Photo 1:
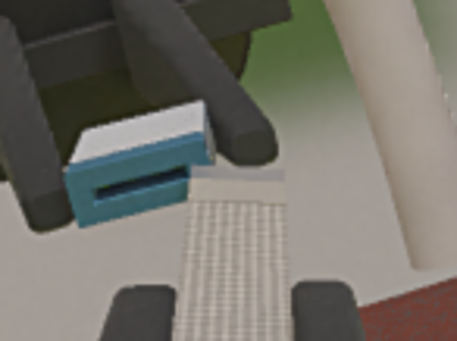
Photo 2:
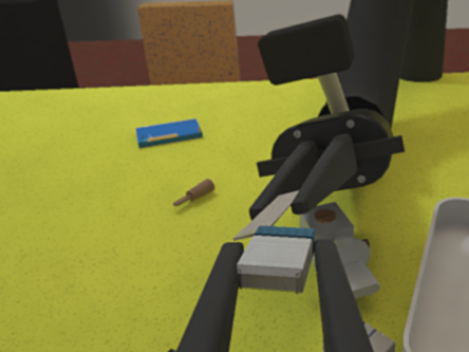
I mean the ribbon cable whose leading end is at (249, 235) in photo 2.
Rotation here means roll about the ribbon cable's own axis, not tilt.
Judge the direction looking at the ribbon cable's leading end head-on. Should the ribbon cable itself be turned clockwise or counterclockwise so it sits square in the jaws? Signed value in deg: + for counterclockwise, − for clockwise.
-4
